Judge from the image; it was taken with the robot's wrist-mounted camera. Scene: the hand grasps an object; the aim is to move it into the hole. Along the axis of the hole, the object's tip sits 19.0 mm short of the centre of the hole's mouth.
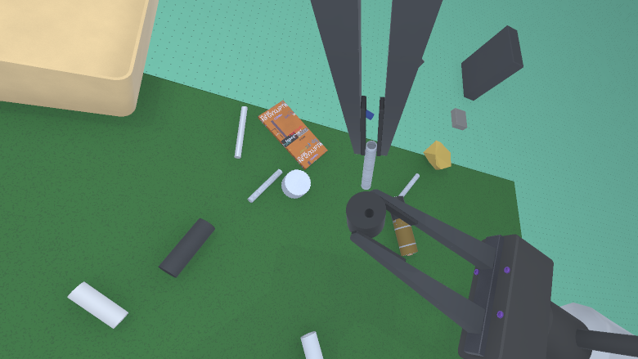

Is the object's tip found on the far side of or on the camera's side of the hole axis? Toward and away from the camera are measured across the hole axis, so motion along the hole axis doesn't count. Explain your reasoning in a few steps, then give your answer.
Tip at [366, 185], hole at [369, 213]
Gap along the axis ≈ 19.0 mm
Pushed straight in, it lands at [365, 198]
Its miss has a component of 14.7 px away from the camera
Scale that way ≈ 1.35 px/mm
Offset = 14.7 / 1.35 = 10.9 mm
Answer: Far side
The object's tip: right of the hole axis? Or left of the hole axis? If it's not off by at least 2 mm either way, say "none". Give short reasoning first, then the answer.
Tip at [366, 185], hole at [369, 213]
Gap along the axis ≈ 19.0 mm
Pushed straight in, it lands at [365, 198]
Its miss has a component of 3.8 px left
Scale that way ≈ 1.46 px/mm
Offset = 3.8 / 1.46 = 2.6 mm
Answer: Left
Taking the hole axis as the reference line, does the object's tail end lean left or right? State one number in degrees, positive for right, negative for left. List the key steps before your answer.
Tip at [366, 185]
30 mm back along its center line: [369, 161]
If it were straight, that would be at [366, 161]
The difference has a component of 3.0 px right
At about 1.72 px/mm, that's 3.0 / 1.72 = 1.7 mm
Its tail end leans asin(1.7 / 30) = 3° that way, so its tip points left
Answer: 3
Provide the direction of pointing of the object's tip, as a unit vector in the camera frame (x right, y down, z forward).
[-0.10, 0.58, 0.81]
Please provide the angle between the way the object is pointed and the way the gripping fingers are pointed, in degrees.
4°
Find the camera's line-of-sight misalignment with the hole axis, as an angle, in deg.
24°
